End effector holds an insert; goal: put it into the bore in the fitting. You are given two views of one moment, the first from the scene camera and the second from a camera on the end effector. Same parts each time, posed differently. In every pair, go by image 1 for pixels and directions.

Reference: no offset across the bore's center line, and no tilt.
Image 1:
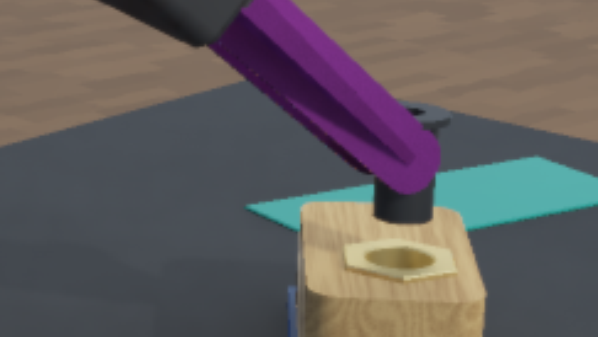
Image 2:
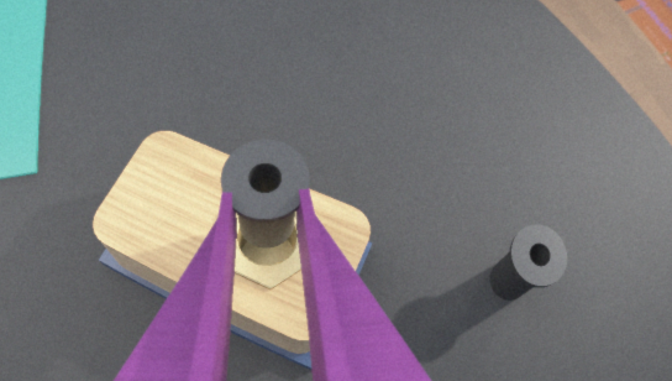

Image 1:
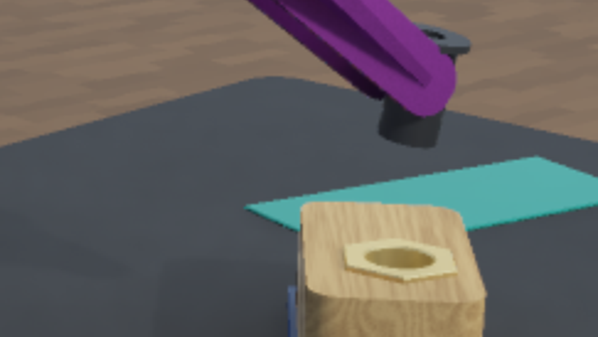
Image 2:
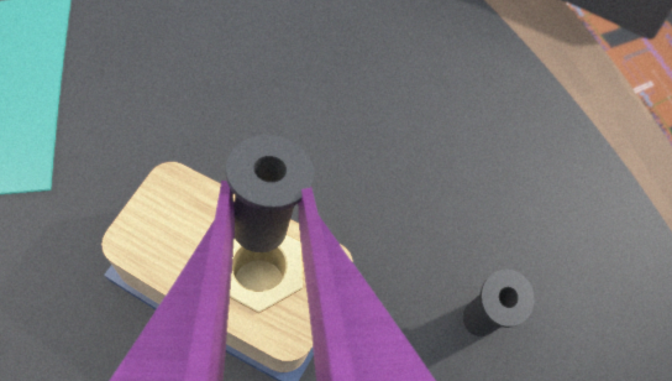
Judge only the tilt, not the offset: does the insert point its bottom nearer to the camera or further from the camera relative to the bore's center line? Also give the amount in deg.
0°

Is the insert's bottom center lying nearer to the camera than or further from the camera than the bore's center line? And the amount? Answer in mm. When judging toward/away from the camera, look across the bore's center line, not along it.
Nearer, 0.3 mm

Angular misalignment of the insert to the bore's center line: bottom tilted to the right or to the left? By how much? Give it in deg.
Left, 9°

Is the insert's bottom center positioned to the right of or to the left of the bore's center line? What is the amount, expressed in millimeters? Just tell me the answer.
Left, 0.3 mm
